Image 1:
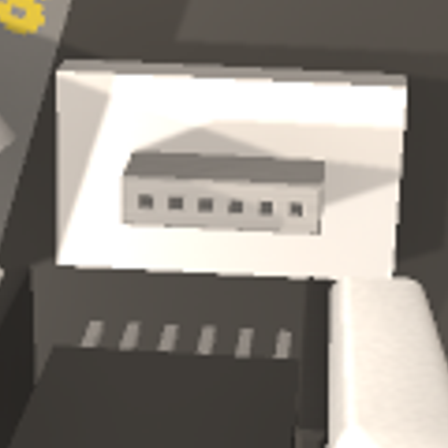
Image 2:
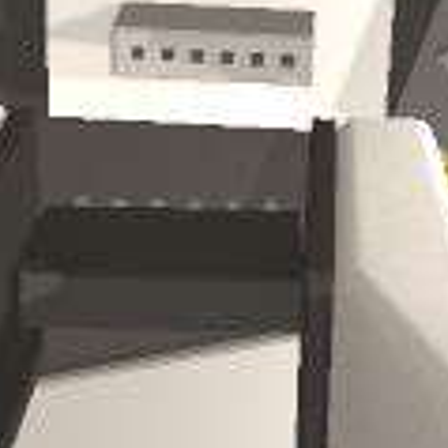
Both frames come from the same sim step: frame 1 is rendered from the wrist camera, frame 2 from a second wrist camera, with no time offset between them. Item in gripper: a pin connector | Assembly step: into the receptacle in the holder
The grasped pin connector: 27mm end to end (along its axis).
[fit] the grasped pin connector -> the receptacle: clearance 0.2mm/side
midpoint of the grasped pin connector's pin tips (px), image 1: (190, 331)
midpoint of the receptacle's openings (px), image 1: (221, 206)
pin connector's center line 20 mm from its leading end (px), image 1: (158, 443)
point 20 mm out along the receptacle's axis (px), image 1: (208, 262)
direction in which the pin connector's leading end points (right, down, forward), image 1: [0.11, -0.50, 0.86]
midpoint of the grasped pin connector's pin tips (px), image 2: (176, 205)
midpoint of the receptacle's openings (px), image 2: (211, 57)
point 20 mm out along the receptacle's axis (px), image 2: (196, 114)
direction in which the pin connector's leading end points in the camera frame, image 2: [0.02, -0.31, 0.95]
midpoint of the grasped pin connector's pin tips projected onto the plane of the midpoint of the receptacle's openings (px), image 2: (211, 66)
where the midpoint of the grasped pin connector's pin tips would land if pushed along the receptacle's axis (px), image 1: (221, 197)

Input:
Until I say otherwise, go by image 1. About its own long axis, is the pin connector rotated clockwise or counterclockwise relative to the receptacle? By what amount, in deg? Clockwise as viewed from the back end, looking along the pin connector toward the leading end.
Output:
counterclockwise, 1°

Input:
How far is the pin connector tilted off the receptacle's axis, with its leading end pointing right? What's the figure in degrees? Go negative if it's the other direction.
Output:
+1

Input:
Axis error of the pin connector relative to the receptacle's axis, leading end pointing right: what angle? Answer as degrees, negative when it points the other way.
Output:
+1

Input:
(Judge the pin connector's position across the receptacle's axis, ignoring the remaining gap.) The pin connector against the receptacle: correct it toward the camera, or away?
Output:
away

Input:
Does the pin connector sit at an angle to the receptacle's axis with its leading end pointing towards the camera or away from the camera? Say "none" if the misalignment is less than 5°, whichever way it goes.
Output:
towards

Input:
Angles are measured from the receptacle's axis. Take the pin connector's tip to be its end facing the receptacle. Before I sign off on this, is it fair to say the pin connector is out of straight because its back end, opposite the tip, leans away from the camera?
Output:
Yes

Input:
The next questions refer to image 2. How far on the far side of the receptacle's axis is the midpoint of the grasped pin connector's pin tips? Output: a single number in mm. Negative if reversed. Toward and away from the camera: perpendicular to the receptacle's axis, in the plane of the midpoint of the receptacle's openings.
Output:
+1.0

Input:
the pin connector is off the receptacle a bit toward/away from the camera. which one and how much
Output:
away, 1.0 mm

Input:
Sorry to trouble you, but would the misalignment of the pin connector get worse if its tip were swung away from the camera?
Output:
Yes

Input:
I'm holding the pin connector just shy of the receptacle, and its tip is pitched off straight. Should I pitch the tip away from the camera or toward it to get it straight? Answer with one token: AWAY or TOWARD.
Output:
TOWARD
